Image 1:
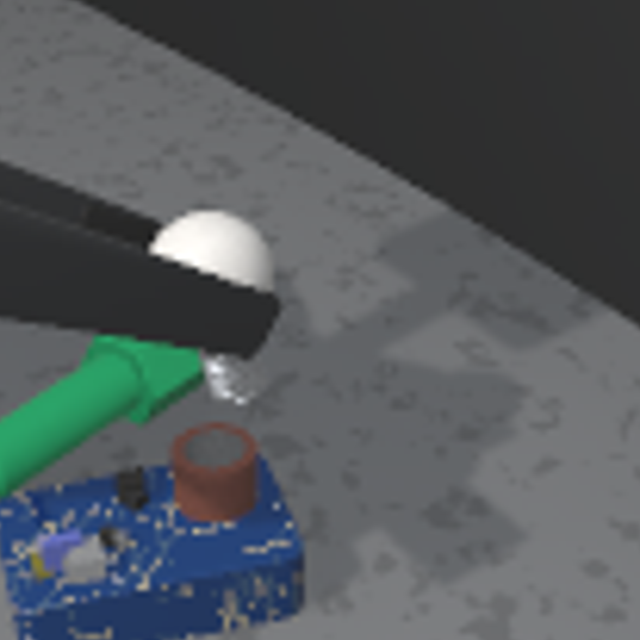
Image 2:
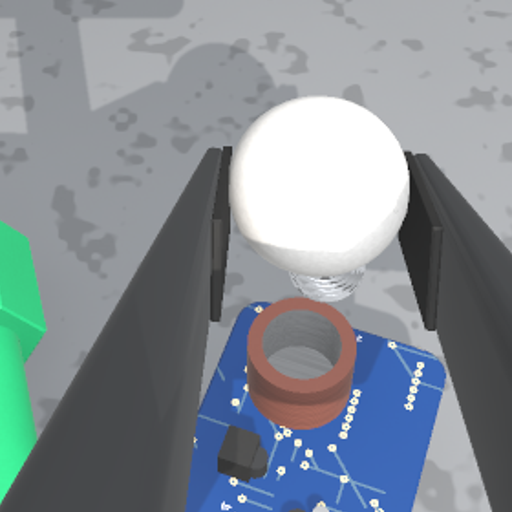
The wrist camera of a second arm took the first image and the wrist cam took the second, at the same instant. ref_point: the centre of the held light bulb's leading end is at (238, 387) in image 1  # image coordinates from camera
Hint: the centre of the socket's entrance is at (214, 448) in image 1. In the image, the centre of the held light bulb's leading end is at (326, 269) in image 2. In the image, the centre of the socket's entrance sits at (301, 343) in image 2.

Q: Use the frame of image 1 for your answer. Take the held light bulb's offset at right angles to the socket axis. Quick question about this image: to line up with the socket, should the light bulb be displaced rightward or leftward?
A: It should be displaced leftward.
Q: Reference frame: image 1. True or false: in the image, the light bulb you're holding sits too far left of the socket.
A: False
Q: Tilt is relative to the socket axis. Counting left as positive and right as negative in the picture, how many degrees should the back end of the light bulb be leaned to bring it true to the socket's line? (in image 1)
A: -11°
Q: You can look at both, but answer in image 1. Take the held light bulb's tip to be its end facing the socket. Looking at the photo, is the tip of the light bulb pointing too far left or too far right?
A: It's pointing too far right.
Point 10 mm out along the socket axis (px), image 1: (212, 415)
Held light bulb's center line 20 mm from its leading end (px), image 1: (219, 316)
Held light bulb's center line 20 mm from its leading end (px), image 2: (321, 218)
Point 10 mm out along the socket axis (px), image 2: (304, 315)
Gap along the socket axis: 18.3 mm
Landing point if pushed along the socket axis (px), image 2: (321, 322)
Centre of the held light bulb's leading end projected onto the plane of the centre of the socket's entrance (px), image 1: (239, 449)
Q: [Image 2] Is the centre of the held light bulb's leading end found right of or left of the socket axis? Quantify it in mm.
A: 3.3 mm right
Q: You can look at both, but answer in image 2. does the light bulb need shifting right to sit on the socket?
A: no
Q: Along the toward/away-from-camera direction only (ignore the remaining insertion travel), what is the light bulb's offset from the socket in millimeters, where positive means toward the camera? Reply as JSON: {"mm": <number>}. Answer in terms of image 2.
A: {"mm": -5.2}
